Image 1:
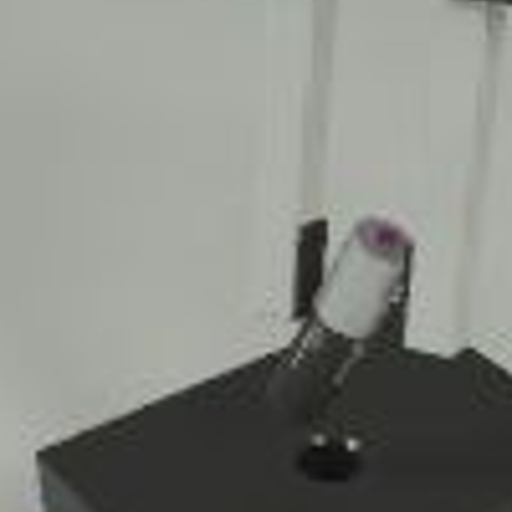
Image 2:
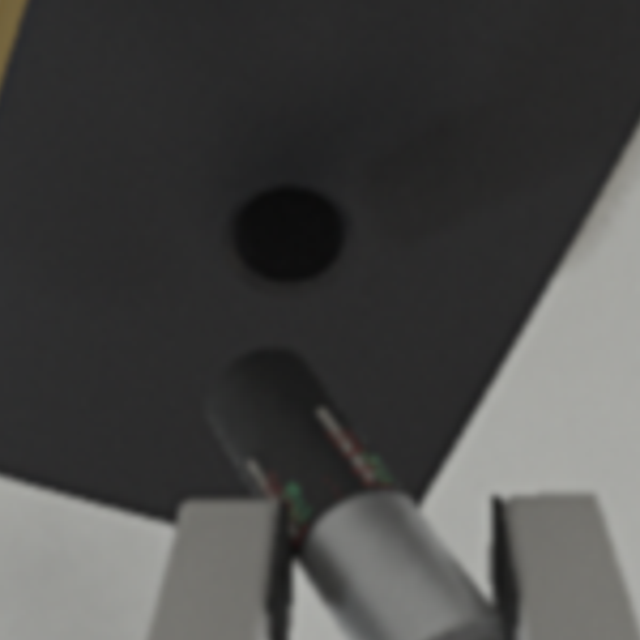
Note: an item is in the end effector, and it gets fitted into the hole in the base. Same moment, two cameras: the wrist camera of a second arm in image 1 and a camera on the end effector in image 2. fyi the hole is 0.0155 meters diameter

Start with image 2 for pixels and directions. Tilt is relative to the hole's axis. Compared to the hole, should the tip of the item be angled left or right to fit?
Right.
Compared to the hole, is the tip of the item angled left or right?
Left.
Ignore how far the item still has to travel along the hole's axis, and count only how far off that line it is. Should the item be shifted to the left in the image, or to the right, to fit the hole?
It should be shifted to the right.
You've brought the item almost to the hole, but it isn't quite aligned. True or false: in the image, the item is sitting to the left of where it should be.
True
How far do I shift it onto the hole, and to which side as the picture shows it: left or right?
4.5 mm to the right
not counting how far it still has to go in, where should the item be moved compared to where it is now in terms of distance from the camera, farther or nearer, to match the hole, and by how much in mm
nearer, 9.4 mm
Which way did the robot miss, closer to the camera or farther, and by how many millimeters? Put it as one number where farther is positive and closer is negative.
+9.4 mm
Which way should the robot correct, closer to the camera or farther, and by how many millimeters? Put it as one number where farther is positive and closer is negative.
-9.4 mm
